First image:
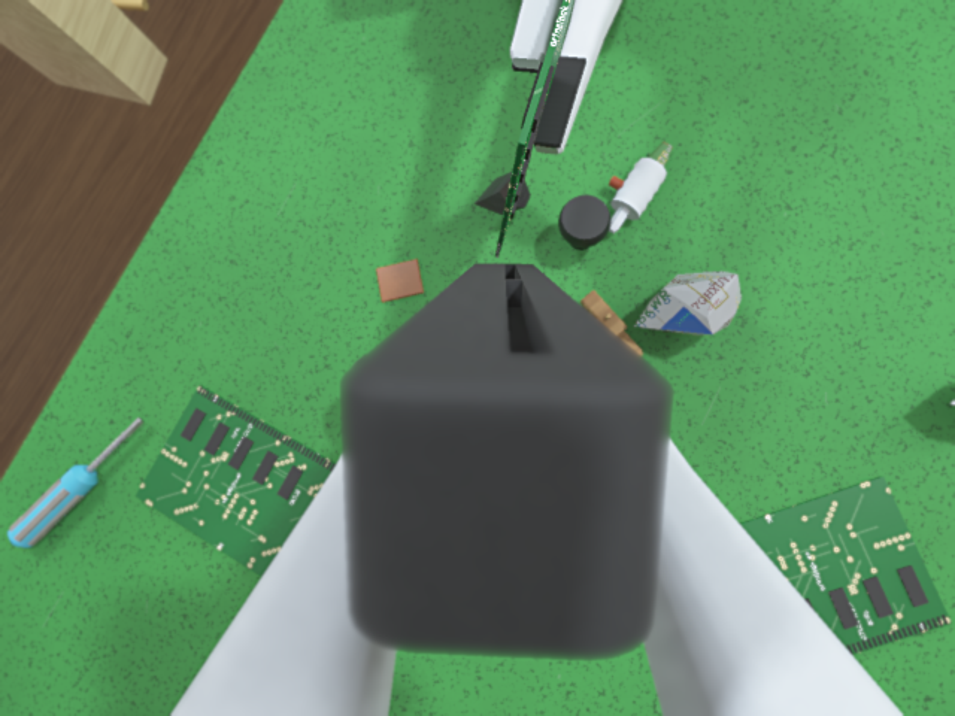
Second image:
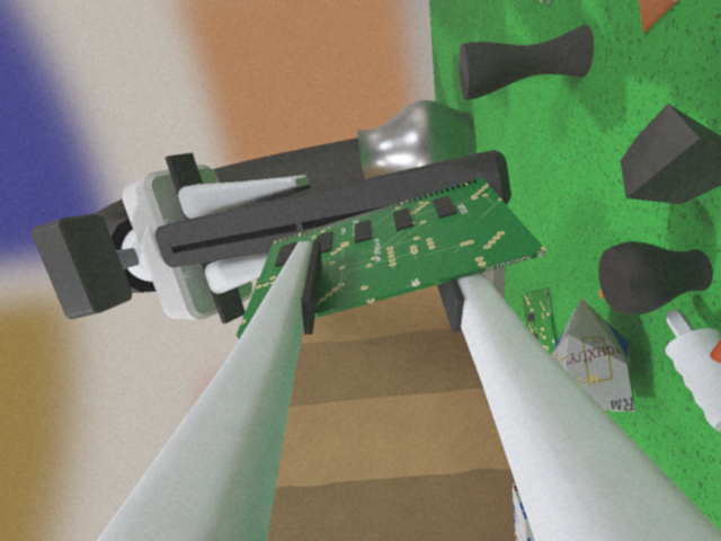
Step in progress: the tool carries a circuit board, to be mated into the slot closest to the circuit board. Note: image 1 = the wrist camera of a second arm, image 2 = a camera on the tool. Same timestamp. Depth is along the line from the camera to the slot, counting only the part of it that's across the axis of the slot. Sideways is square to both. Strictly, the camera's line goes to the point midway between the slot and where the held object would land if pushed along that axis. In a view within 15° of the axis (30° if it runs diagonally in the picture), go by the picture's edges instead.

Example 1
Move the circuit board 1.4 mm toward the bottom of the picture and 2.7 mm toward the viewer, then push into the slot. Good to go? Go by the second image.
Not yet. That move goes the wrong way. Swing the circuit board's rear end 20 degrees toward the top of the picture and 17 degrees away from the viewer, pivoting on its leading end. Shift the circuit board 1.4 mm toward the bottom of the picture and 2.7 mm away from the viewer. Then guide it straight in.
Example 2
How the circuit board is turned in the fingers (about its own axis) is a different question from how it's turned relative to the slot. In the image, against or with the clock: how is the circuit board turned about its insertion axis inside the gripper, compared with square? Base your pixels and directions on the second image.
against the clock
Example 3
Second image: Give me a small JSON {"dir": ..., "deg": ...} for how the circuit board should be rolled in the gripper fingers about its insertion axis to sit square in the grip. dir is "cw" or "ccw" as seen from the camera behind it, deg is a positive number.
{"dir": "cw", "deg": 17}
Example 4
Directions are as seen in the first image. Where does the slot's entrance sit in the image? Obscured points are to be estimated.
(511, 269)
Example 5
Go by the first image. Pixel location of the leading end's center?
(505, 214)
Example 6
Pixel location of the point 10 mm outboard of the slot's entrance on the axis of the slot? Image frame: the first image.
(512, 235)
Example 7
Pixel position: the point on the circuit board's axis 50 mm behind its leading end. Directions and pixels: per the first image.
(551, 68)
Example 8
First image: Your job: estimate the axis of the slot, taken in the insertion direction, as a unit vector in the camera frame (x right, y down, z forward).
[-0.01, 0.98, 0.21]
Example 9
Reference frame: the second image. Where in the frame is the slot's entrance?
(385, 210)
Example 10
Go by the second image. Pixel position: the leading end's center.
(374, 212)
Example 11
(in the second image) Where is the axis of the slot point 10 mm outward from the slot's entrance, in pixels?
(376, 215)
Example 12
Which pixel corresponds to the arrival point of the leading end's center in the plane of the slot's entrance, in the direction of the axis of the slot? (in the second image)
(389, 205)
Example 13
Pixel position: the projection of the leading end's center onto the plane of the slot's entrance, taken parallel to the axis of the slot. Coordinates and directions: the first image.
(504, 269)
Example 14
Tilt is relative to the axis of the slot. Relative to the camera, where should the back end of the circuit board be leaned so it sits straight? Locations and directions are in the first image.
Toward the camera
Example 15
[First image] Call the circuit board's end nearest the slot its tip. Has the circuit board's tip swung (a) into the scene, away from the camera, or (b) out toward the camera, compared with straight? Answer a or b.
b
